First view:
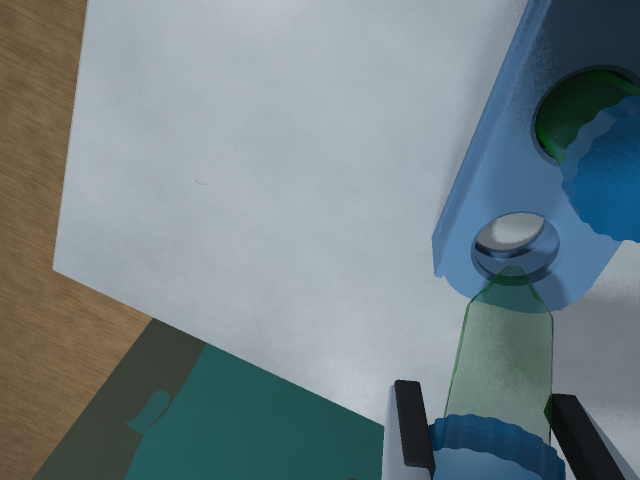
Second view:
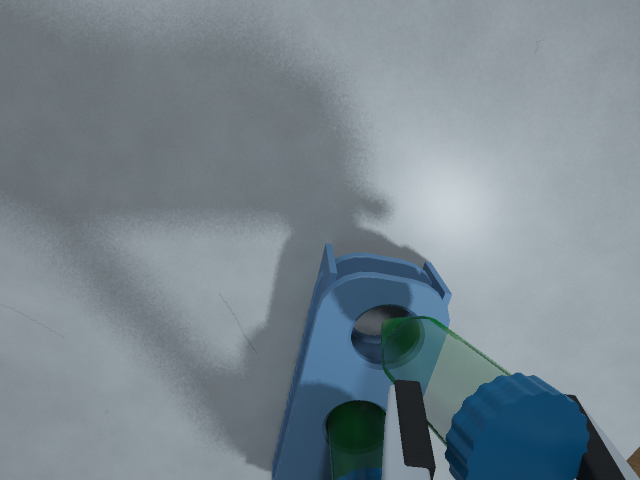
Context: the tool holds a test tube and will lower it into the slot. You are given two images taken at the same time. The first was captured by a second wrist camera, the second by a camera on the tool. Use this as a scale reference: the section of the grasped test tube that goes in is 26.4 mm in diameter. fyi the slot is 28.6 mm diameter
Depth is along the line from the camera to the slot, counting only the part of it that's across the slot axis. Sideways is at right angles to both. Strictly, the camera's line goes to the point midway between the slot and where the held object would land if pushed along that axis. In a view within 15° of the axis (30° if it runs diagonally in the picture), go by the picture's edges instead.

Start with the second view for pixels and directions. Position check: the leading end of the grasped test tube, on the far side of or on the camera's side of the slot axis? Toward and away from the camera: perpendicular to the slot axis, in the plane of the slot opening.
camera's side

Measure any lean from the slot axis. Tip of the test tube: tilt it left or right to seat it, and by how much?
Right by 15°

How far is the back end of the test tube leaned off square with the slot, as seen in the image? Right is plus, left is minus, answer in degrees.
15°

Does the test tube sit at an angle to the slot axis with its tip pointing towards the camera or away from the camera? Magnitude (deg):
5 degrees away
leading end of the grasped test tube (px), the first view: (513, 271)
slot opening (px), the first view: (517, 250)
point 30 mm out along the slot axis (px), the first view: (536, 303)
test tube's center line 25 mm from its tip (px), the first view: (507, 322)
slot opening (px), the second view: (386, 338)
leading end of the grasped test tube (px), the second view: (388, 326)
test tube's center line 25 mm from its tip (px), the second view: (418, 353)
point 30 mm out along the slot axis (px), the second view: (402, 387)
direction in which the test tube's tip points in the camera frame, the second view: [-0.25, -0.20, 0.95]
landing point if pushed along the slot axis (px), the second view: (387, 322)
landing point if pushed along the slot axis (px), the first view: (512, 267)

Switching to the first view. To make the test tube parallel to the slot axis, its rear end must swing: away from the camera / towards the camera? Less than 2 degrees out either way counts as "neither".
towards

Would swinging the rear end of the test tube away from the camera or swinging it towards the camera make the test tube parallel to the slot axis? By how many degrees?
3 degrees towards
